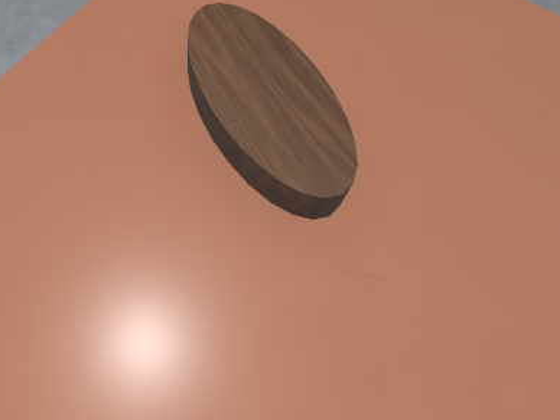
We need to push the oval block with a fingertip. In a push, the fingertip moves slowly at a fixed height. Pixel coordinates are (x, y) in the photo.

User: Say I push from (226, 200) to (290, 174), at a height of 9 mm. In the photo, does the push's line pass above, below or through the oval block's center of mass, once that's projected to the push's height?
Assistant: Below it

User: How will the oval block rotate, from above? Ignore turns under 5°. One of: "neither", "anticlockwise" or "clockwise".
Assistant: anticlockwise
